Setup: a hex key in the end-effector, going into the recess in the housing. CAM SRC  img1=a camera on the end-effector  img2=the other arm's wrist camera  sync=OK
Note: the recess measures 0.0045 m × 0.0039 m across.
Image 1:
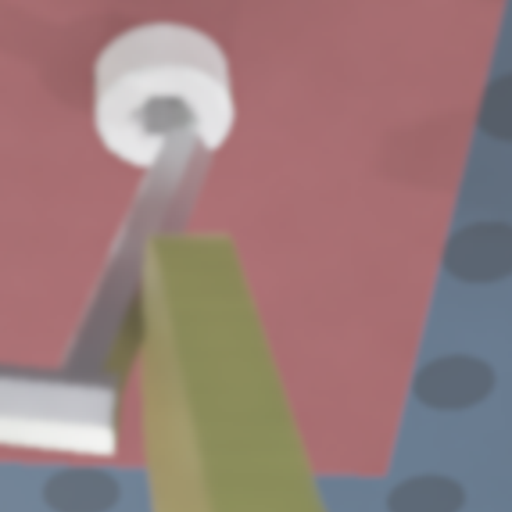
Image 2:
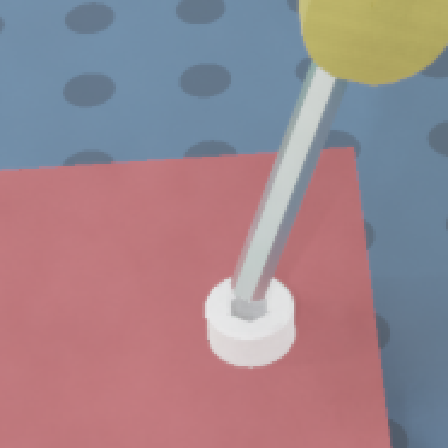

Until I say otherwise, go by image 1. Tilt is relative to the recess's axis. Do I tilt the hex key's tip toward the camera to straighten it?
Yes.
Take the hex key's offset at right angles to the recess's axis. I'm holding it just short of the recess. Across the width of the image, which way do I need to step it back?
To the left.
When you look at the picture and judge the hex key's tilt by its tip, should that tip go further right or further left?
The tip should go further left.
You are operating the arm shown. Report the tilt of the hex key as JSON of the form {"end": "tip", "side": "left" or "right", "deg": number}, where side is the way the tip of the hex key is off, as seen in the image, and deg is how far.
{"end": "tip", "side": "right", "deg": 10}
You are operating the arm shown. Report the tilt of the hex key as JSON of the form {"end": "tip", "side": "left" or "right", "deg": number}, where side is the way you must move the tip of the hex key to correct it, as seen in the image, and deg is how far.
{"end": "tip", "side": "left", "deg": 10}
